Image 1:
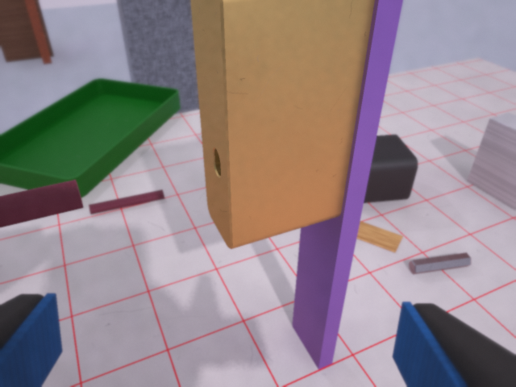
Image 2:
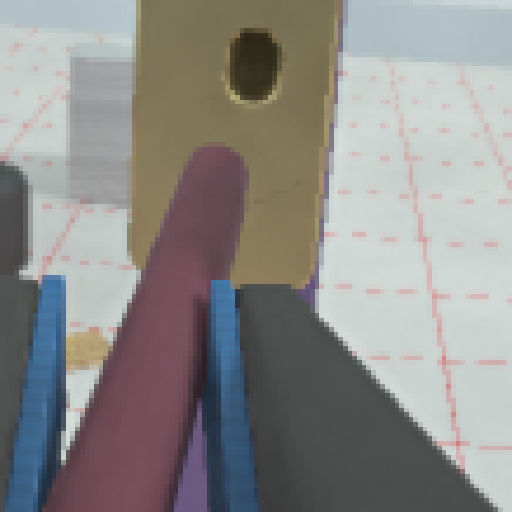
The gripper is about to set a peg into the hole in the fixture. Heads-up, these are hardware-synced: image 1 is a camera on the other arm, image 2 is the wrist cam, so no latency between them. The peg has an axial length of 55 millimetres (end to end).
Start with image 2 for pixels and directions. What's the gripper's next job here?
It's lined up and straight, so push it straight in.
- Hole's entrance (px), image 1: (216, 162)
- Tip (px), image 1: (79, 193)
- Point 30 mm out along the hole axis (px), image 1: (120, 184)
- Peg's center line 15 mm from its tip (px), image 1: (21, 207)
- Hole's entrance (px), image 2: (253, 67)
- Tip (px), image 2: (215, 190)
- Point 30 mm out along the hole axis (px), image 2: (228, 147)
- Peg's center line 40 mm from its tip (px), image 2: (130, 455)
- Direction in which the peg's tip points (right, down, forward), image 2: [0.13, -0.22, 0.97]
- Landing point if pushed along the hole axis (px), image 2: (253, 67)
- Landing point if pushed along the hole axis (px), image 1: (216, 162)
